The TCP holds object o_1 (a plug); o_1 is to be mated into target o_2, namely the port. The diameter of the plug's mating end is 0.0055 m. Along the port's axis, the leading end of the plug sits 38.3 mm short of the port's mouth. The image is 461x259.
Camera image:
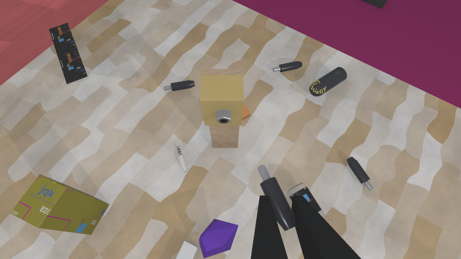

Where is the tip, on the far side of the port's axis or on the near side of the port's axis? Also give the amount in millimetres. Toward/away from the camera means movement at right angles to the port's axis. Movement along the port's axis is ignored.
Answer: 5.5 mm to the near side
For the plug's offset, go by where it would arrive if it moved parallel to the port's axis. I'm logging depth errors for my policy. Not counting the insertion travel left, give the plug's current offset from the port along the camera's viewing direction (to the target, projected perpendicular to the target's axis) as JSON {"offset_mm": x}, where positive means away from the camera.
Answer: {"offset_mm": -5.5}
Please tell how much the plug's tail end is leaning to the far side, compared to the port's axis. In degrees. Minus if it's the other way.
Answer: -1
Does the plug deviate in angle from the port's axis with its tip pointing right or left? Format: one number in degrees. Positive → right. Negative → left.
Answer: -22
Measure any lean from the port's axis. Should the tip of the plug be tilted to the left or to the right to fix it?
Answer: The tip should be tilted to the right.
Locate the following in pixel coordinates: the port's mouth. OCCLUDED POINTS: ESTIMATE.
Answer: (223, 121)
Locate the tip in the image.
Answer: (260, 166)
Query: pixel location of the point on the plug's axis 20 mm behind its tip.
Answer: (273, 193)
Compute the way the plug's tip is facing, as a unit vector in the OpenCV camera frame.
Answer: [-0.37, -0.82, 0.43]
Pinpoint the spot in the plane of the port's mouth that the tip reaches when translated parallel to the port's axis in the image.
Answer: (258, 116)
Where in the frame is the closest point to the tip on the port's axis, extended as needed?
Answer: (223, 169)
